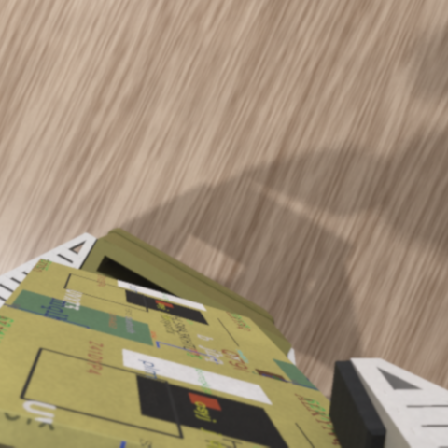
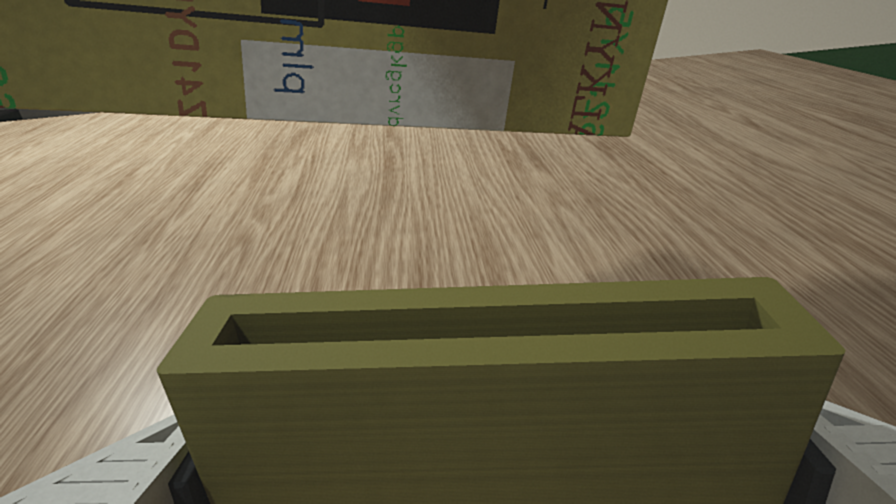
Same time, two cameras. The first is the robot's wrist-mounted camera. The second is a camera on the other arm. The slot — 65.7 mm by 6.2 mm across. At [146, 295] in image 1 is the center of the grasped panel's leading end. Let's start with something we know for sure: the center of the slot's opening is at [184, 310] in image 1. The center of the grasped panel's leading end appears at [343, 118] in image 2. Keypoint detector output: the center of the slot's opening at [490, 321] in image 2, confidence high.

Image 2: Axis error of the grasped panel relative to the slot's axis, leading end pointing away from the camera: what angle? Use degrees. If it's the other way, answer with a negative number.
+1

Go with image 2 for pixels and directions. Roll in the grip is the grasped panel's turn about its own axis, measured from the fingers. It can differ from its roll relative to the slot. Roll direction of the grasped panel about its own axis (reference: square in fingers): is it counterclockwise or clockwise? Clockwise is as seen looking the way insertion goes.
Clockwise

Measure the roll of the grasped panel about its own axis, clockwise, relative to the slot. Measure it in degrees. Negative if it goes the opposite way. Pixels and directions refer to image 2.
-12

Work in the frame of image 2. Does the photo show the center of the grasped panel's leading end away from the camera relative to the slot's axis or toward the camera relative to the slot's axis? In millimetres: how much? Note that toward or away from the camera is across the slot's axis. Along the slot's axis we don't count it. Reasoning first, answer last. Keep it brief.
Leading end at [343, 118], slot at [490, 321]
Gap along the axis ≈ 24.4 mm
Pushed straight in, it lands at [371, 313]
Its miss has a component of 17.5 px away from the camera
Scale that way ≈ 4.81 px/mm
Offset = 17.5 / 4.81 = 3.6 mm
=> Away, 3.6 mm

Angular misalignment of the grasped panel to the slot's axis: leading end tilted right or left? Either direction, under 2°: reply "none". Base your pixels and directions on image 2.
Left

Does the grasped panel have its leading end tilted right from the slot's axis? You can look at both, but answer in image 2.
No

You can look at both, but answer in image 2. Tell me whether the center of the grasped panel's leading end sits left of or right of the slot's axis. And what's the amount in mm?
Left, 14.5 mm
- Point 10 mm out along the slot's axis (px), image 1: [185, 316]
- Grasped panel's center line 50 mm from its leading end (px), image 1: [165, 359]
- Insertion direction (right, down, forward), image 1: [0.02, 0.00, 1.00]
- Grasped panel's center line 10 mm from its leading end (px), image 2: [345, 13]
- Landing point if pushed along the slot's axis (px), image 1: [150, 282]

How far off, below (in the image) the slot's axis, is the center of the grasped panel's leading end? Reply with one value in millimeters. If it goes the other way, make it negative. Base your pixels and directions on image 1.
-9.3

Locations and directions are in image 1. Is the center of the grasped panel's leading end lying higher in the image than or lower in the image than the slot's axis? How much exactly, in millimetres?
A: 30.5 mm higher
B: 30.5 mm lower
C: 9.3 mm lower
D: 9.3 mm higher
D
